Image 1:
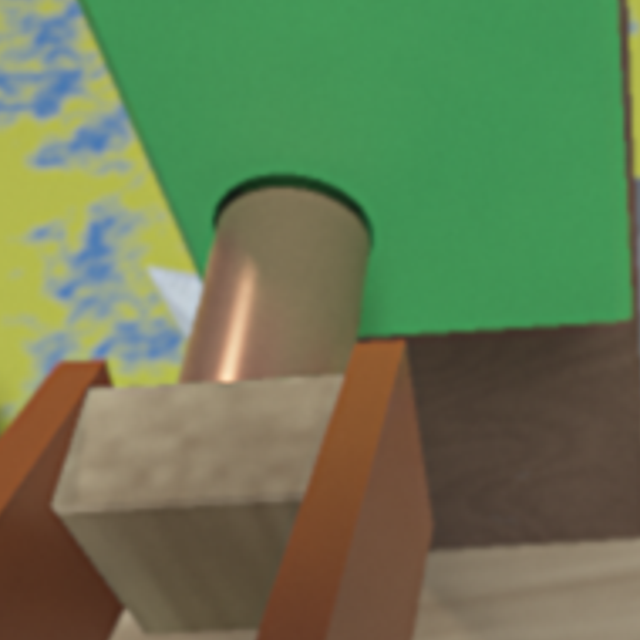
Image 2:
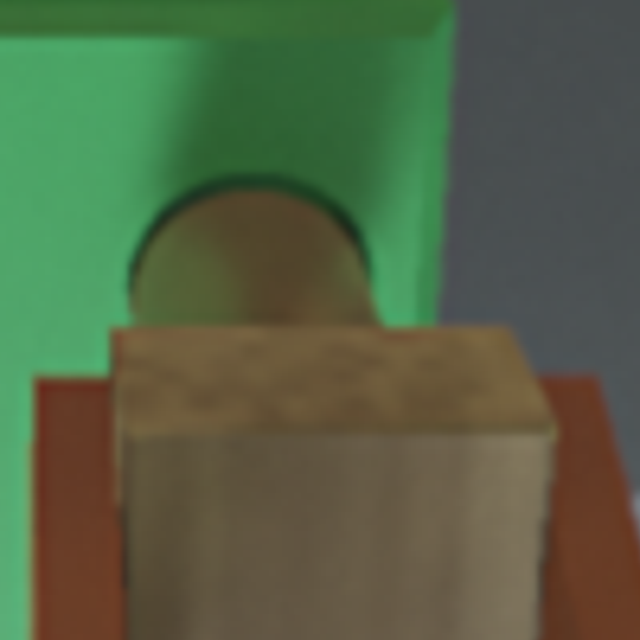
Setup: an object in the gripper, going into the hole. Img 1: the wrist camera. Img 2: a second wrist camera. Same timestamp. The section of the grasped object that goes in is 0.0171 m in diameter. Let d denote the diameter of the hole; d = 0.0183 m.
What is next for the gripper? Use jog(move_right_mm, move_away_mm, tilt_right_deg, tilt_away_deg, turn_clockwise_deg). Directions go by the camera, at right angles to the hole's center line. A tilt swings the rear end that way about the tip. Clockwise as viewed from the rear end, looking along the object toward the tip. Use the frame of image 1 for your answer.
jog(-0.2, 0.3, 0, 0, 0)
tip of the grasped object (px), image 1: [294, 243]
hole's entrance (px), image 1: [294, 231]
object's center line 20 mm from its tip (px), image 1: [266, 381]
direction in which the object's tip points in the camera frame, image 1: [-0.04, -0.73, 0.68]
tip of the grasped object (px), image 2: [249, 300]
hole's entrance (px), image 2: [250, 287]
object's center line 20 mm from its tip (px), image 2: [282, 431]
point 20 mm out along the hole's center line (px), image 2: [282, 414]
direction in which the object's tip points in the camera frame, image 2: [0.00, -0.30, 0.96]
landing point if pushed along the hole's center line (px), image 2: [246, 289]
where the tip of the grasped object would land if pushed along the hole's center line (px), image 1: [296, 230]
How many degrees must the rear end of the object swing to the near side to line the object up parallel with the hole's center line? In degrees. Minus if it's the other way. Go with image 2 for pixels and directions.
0
